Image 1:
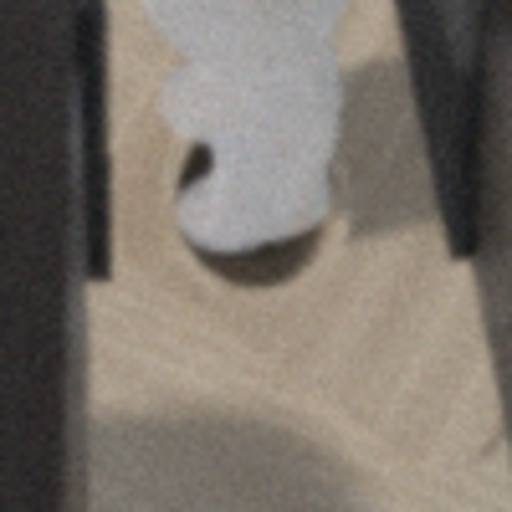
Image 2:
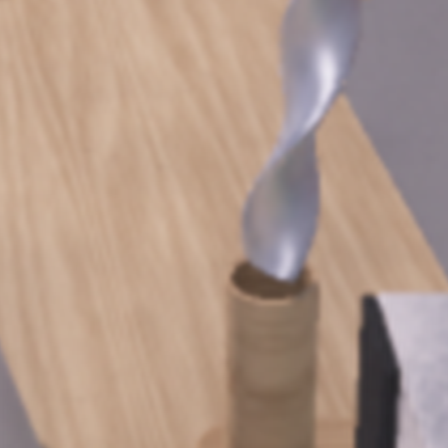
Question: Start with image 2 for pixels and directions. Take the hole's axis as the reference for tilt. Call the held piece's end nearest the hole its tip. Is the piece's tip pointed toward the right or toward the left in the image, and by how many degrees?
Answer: Toward the left, 10.7°

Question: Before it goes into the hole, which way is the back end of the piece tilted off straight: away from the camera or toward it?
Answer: The back end is tilted 11.2° away from the camera.
